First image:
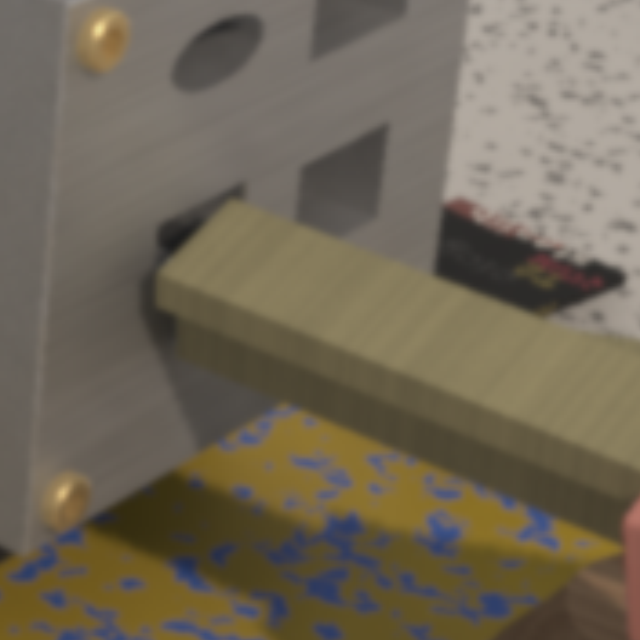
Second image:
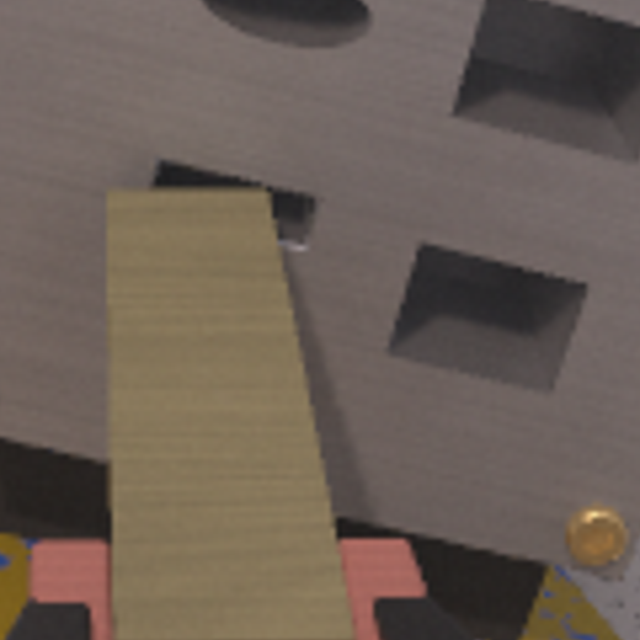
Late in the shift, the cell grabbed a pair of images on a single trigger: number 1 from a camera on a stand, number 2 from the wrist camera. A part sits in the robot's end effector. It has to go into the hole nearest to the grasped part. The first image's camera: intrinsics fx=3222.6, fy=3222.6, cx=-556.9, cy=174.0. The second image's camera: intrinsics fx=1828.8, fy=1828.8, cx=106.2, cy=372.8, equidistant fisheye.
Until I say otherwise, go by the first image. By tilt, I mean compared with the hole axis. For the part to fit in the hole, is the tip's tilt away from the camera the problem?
No
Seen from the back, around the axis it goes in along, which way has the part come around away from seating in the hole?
Counterclockwise
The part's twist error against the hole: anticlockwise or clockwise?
The twist error is anticlockwise.
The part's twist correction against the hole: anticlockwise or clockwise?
The twist correction is clockwise.
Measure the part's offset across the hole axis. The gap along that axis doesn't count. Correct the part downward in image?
No
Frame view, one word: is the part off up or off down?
down
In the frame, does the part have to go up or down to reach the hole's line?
It has to go up in the frame.
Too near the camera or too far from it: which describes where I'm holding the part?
Too near the camera.
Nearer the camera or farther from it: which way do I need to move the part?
Farther from it.
